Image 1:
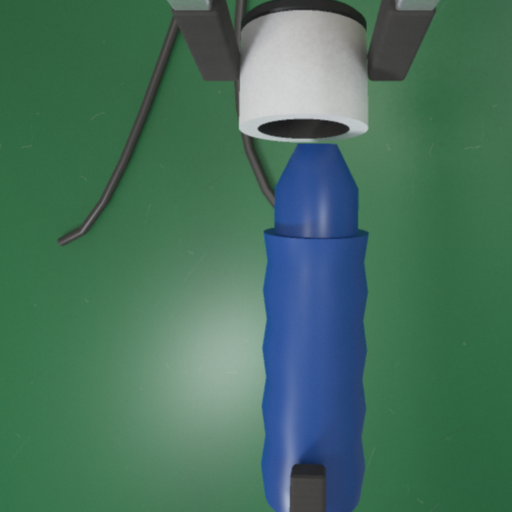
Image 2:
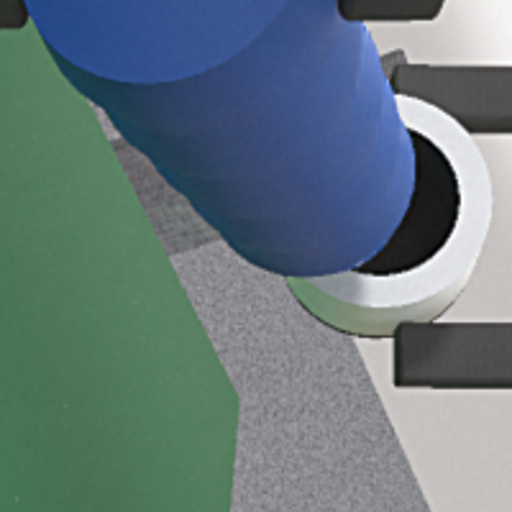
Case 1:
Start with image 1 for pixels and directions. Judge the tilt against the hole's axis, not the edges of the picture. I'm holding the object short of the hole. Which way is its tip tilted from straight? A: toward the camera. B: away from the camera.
A

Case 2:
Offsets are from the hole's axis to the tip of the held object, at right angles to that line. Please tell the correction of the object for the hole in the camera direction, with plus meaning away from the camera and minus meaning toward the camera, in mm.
-6.0 mm

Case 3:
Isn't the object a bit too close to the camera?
No

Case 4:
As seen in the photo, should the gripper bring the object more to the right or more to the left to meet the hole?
It should bring it more to the left.

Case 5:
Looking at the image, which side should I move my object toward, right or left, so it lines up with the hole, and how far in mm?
Left, 3.2 mm
